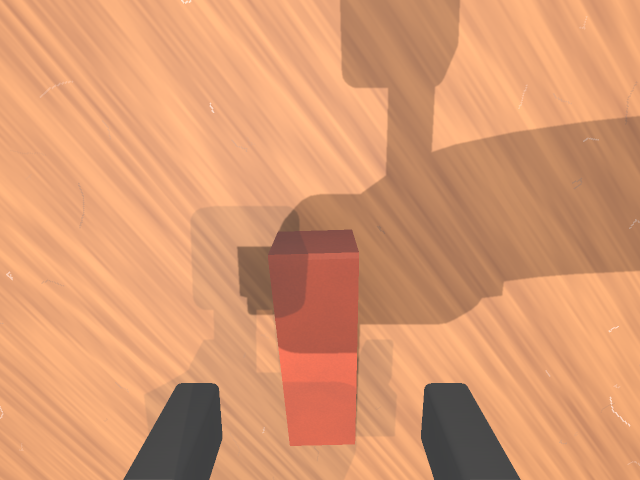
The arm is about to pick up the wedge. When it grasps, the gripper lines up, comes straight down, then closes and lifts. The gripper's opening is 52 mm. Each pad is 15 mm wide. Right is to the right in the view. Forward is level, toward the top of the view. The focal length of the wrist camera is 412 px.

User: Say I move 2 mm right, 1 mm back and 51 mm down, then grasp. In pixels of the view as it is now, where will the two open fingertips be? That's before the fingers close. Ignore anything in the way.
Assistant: (258, 324) and (396, 324)

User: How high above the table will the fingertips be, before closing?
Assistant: 11 mm

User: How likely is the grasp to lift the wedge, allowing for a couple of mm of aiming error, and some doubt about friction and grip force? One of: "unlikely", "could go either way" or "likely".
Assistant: likely

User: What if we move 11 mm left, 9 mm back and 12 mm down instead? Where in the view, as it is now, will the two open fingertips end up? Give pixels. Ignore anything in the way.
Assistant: (195, 412) and (372, 412)

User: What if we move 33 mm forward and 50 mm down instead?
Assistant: (248, 240) and (394, 240)

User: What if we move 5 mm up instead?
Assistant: (216, 424) and (426, 424)

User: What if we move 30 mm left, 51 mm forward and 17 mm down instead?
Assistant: (112, 208) and (307, 207)

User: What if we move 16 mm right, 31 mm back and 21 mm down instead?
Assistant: (290, 449) and (448, 449)

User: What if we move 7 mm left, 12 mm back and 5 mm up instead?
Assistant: (192, 467) and (396, 467)

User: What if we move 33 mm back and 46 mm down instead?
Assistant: (253, 407) and (387, 407)
